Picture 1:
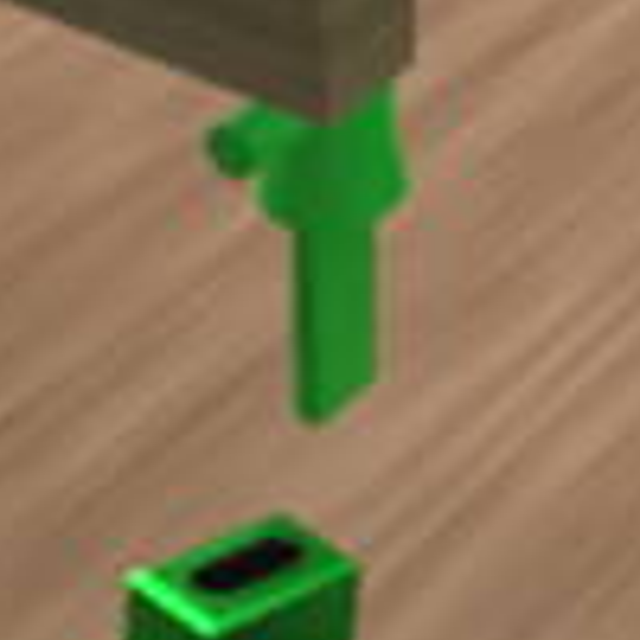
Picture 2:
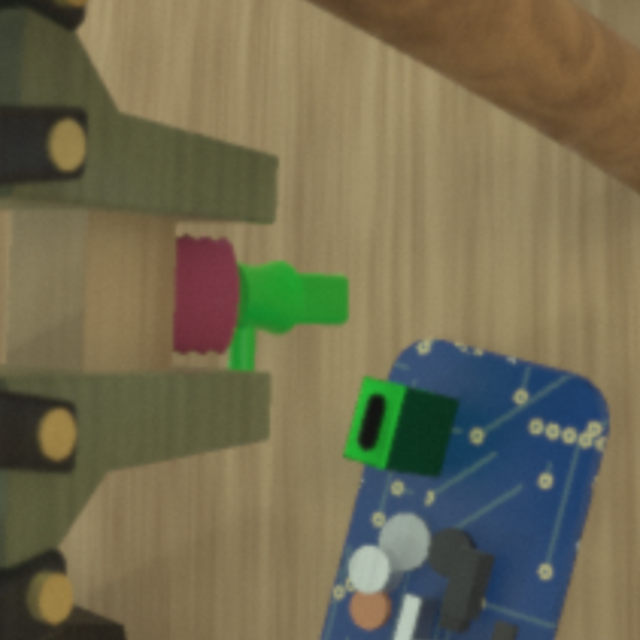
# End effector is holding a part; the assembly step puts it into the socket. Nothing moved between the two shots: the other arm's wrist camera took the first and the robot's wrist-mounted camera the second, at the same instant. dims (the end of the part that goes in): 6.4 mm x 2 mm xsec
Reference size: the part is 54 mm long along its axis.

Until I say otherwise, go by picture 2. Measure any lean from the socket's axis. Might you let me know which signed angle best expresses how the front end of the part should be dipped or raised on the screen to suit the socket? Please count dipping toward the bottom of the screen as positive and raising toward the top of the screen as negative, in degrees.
+8°
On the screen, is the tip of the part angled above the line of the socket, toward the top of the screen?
Yes
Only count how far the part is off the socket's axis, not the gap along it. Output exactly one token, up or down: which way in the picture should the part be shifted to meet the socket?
down
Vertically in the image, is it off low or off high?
High
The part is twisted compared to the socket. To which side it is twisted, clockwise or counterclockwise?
Counterclockwise
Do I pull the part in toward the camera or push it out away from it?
Pull it in toward the camera, 7.7 mm.
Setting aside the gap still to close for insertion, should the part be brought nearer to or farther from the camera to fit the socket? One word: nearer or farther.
nearer
